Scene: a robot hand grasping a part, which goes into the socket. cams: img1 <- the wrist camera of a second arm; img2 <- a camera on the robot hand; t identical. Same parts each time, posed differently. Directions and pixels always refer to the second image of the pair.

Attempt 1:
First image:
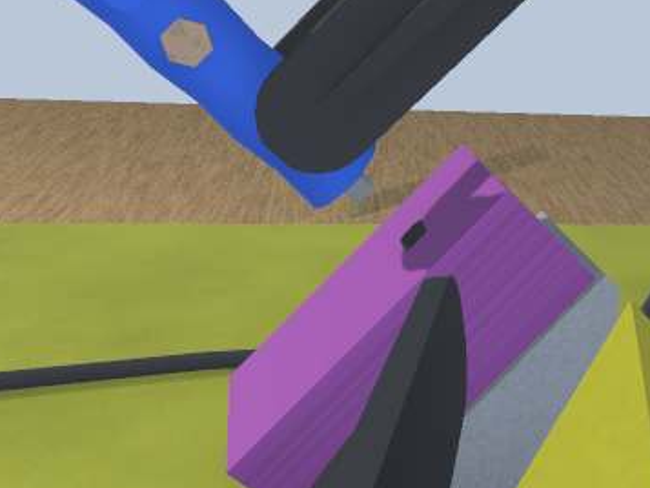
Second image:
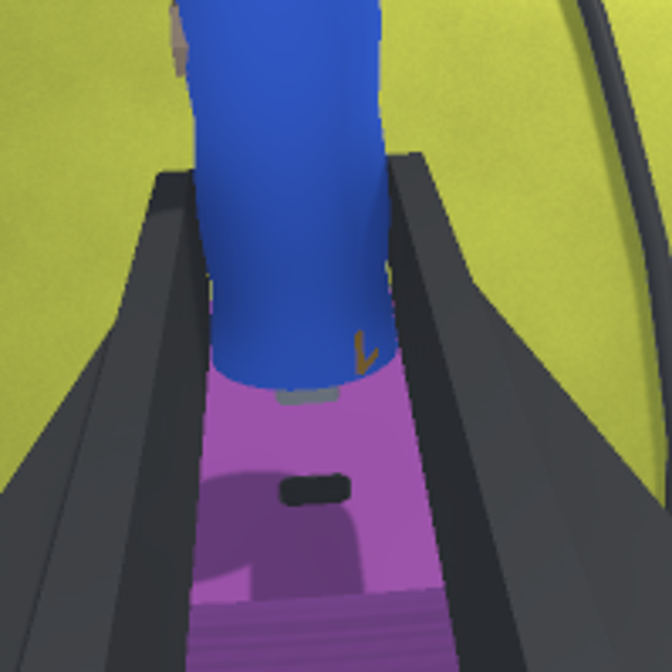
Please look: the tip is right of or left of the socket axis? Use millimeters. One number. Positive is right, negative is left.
0.0

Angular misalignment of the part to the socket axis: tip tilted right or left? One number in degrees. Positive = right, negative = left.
0

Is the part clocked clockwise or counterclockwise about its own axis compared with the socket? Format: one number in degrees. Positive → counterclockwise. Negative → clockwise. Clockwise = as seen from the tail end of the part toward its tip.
0

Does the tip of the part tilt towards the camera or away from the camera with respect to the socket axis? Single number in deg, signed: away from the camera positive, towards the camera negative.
0

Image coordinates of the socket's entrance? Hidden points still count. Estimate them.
(314, 489)

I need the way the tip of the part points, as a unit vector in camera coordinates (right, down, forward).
[0.08, 0.96, 0.26]

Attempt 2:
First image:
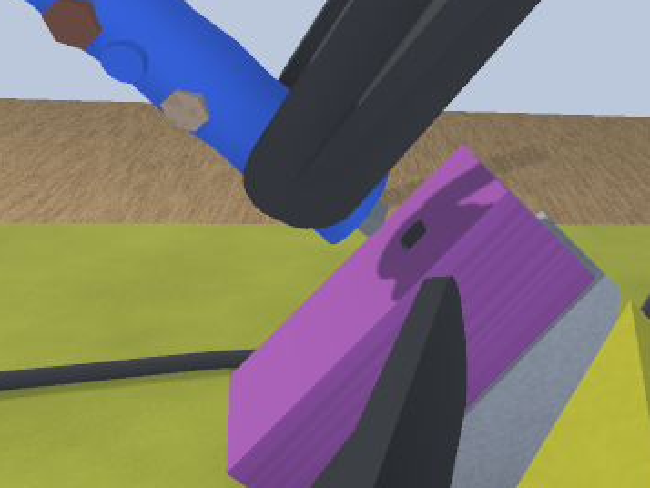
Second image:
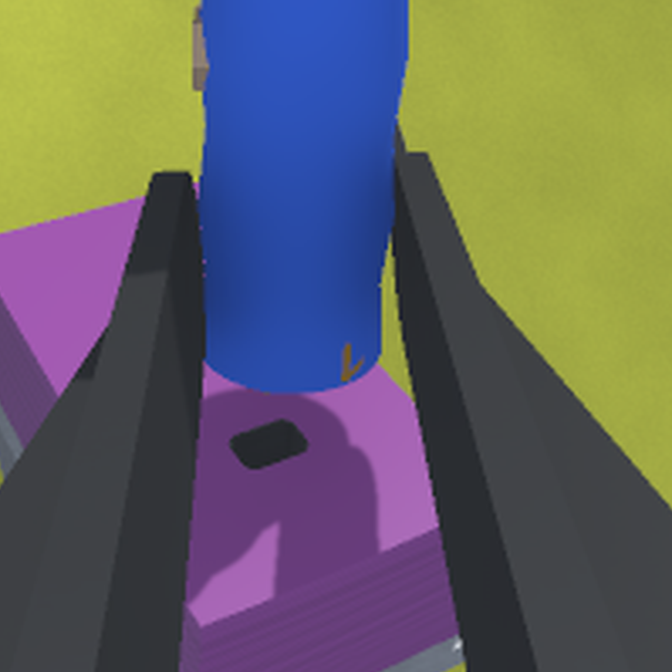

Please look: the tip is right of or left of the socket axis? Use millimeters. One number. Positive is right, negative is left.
1.5

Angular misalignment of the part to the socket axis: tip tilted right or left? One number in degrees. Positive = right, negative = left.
1

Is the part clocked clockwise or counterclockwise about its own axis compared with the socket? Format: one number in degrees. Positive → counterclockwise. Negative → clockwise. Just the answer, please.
-29

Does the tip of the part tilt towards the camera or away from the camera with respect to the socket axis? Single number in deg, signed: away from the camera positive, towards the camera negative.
-2

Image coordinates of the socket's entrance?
(268, 443)

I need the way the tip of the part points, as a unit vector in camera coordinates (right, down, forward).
[-0.02, 0.90, 0.44]

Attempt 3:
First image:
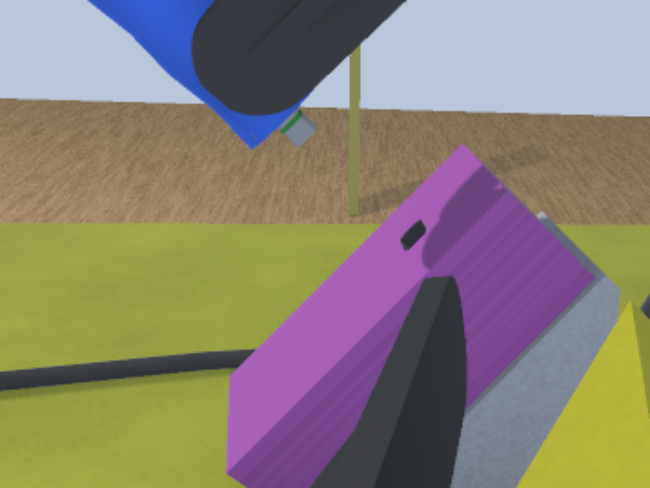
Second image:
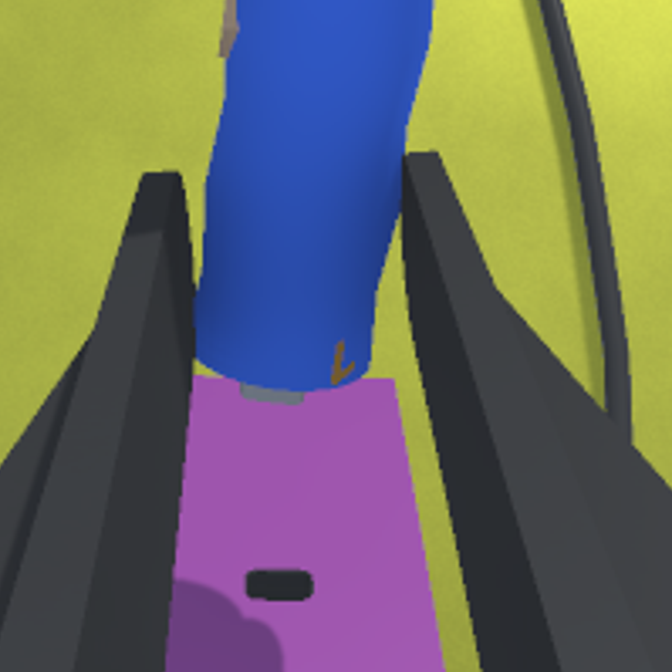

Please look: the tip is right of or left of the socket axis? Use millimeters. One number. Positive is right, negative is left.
-1.5

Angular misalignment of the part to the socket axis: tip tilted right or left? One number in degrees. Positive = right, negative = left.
-6

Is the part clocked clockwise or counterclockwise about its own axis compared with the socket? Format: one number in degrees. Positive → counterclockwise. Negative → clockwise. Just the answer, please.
0

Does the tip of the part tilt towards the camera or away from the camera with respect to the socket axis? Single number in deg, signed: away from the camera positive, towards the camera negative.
0

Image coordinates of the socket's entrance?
(278, 584)

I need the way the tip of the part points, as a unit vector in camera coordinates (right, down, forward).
[-0.13, 0.95, 0.27]

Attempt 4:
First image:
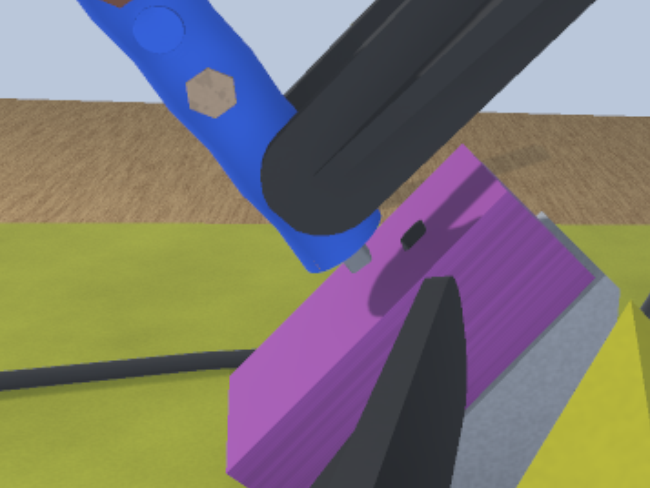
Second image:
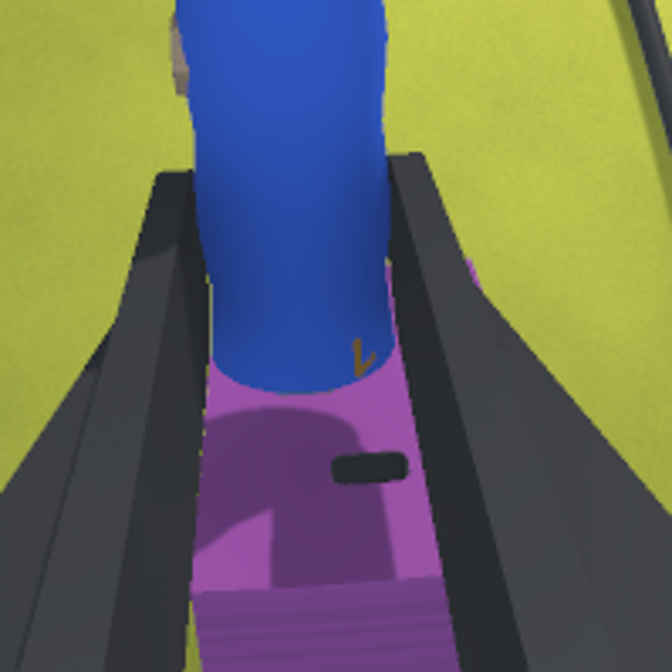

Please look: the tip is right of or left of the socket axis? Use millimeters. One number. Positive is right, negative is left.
-5.9

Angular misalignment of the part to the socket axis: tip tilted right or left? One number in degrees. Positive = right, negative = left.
-1

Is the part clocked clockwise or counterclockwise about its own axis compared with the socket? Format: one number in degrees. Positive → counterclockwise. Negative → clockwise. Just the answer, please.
0

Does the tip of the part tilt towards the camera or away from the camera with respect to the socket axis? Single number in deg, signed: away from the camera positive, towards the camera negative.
9

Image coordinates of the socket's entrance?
(369, 467)

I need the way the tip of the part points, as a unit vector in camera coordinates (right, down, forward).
[0.08, 0.91, 0.41]

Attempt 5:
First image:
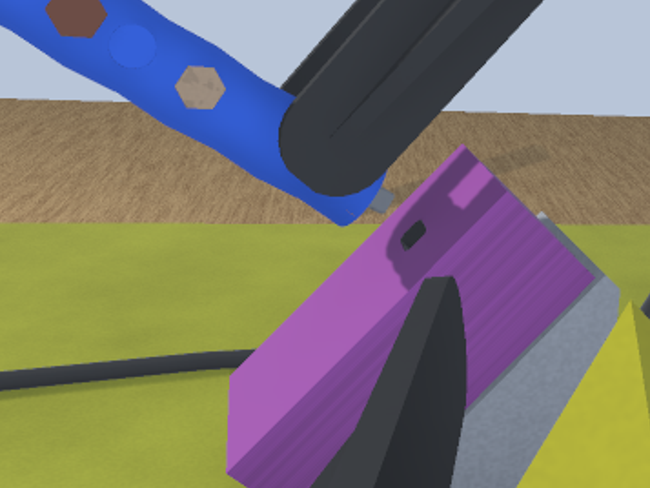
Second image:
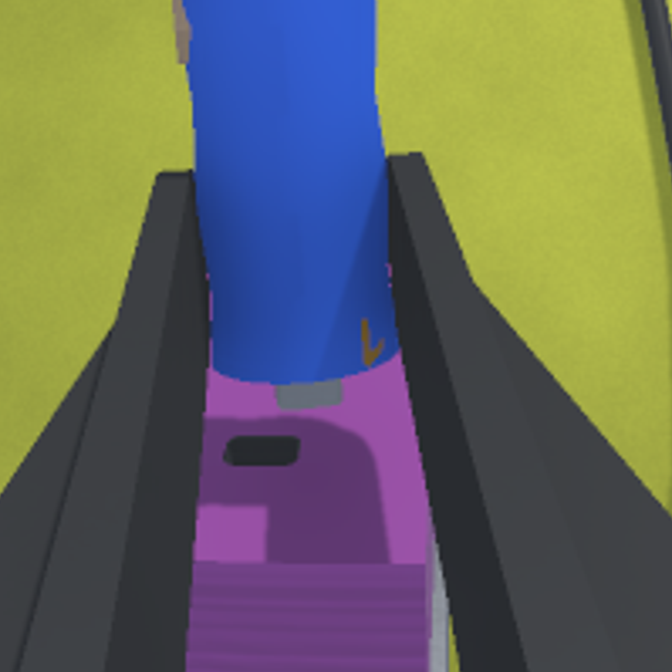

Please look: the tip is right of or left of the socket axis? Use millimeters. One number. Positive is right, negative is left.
5.1

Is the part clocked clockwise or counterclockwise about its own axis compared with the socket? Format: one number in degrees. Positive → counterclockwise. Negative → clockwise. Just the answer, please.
13

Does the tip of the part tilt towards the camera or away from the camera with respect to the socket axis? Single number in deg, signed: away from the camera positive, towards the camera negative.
-10

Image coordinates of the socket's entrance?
(262, 450)

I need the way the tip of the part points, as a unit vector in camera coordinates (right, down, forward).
[0.09, 0.99, 0.11]
